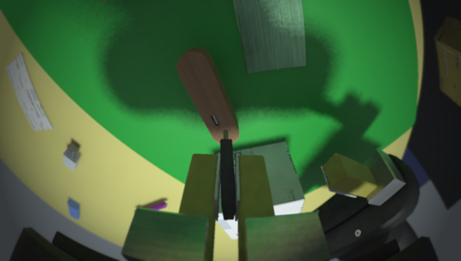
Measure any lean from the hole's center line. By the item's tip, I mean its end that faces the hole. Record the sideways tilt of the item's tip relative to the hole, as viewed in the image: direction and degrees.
Left, 2°
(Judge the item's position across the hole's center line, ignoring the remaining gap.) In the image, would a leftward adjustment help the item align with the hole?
Yes
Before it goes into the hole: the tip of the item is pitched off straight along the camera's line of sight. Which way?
Toward the lens
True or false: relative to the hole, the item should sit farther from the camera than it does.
True
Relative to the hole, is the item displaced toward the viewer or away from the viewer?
Toward the viewer
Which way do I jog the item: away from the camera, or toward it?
away
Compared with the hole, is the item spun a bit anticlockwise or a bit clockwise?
clockwise
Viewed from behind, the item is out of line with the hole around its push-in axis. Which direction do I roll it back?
Counterclockwise
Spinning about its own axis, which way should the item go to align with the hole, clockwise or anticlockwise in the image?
It should go anticlockwise.
